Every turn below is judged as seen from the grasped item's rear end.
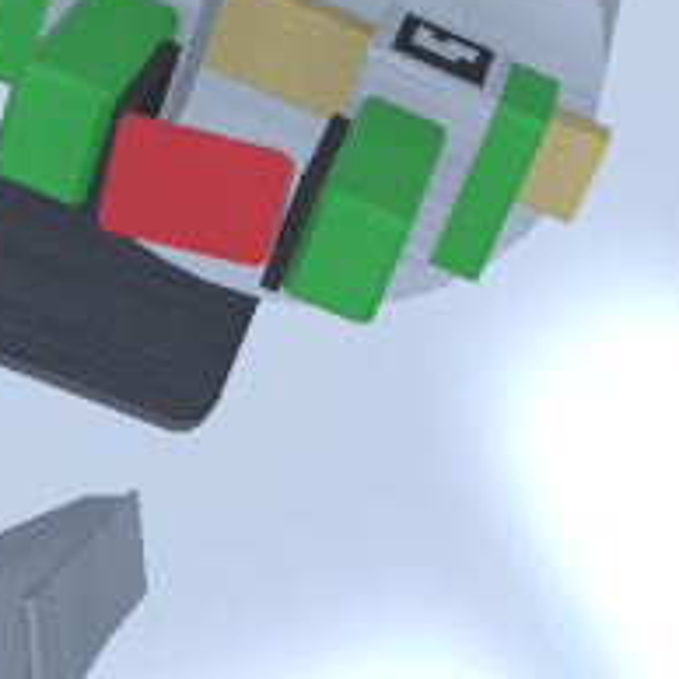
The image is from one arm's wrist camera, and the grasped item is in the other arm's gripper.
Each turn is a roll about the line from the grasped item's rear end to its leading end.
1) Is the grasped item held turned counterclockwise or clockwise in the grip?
Clockwise
